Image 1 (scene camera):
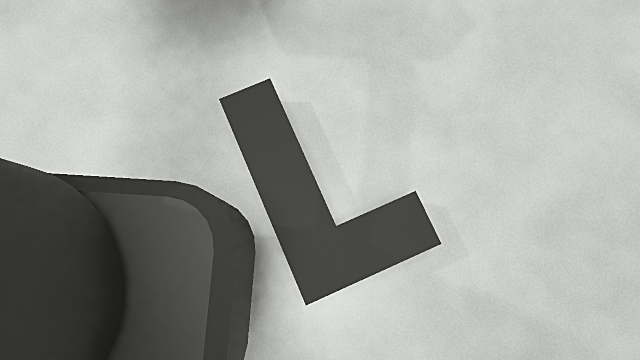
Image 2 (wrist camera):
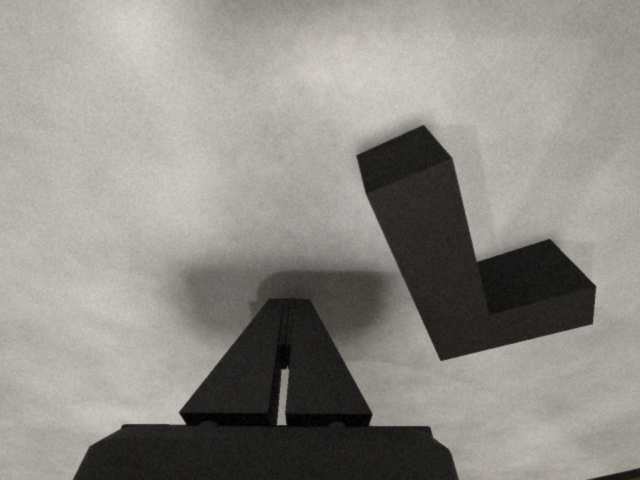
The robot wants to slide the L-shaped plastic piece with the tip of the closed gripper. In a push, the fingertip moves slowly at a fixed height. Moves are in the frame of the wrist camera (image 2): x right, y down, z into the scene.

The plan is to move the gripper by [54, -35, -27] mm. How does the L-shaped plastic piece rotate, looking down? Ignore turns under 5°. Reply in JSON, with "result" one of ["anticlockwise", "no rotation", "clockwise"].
{"result": "clockwise"}
